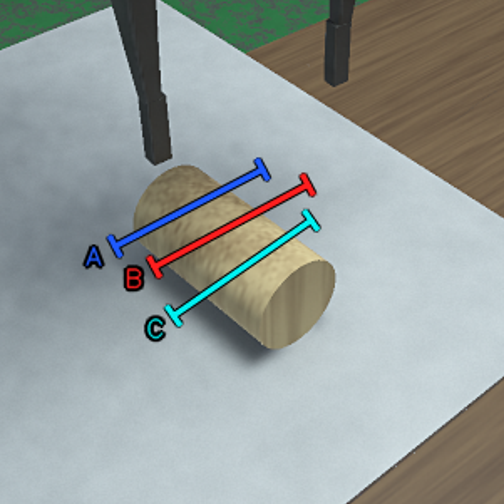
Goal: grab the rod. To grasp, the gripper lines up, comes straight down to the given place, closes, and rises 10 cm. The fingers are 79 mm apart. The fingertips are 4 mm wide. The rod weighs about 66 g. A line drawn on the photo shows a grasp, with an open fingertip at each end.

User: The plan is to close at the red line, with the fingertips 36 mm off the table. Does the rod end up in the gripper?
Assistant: No
